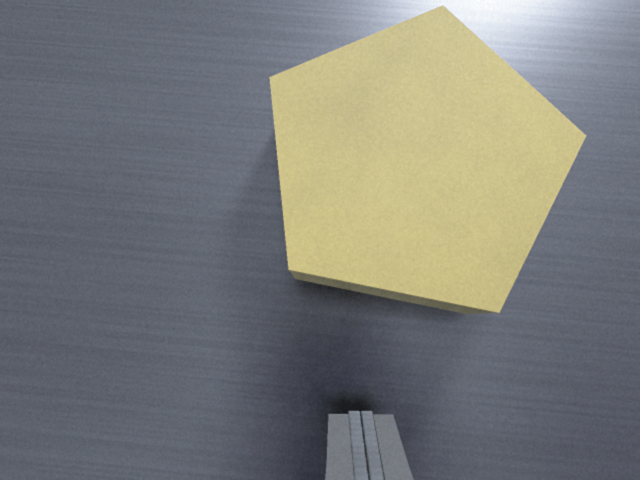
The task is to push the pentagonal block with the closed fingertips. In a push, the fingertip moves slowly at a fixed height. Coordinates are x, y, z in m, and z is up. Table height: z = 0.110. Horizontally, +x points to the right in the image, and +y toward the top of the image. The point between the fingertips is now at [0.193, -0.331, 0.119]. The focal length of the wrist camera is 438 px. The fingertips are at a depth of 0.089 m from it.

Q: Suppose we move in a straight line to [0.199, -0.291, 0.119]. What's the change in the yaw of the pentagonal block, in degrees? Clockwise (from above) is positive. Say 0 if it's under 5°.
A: 0

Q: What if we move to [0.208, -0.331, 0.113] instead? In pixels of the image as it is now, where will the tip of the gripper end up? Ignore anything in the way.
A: [425, 430]

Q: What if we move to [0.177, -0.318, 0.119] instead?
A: [283, 375]

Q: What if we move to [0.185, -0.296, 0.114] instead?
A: [319, 273]
